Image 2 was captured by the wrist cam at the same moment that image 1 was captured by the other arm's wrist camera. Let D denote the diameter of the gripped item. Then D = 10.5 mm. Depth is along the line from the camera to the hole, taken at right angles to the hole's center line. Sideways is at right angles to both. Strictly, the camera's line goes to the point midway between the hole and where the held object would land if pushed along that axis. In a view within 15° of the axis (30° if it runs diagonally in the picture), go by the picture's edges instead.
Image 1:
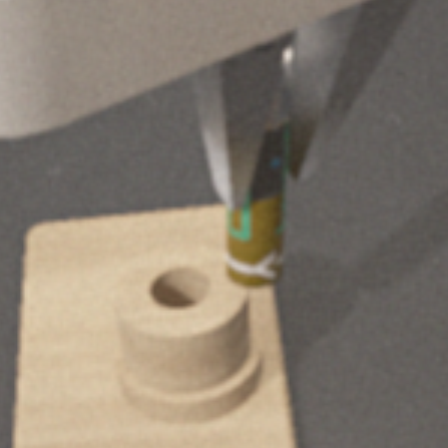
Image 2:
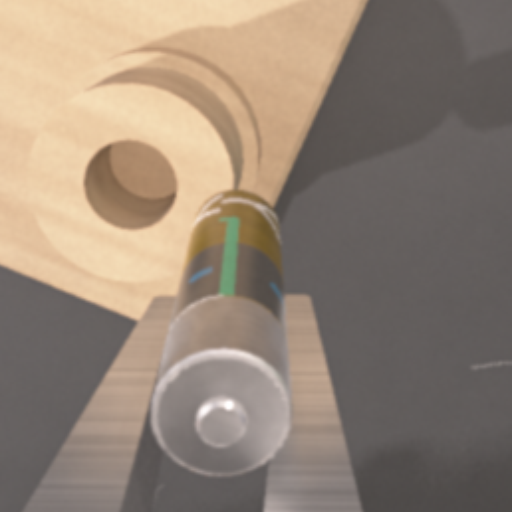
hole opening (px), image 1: x=179, y=288
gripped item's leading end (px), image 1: x=253, y=272
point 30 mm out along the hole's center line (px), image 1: x=162, y=152
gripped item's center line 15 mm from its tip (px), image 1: x=255, y=205
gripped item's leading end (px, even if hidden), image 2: x=236, y=229
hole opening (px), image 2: x=130, y=185
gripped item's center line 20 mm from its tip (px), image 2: x=231, y=292
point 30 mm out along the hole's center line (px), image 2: x=62, y=272
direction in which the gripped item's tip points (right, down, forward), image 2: [-0.06, -0.23, 0.97]
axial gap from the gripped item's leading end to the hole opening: 1.6 mm
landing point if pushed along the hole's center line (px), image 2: x=237, y=225
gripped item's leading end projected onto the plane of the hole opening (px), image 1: x=254, y=278

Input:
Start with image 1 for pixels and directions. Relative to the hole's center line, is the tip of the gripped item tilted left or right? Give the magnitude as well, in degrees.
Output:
3 degrees left

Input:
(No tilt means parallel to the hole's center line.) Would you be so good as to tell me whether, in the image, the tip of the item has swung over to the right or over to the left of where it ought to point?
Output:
It has swung 3° over to the left.

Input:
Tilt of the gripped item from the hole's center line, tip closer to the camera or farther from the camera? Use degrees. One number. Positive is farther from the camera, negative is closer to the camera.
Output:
-1
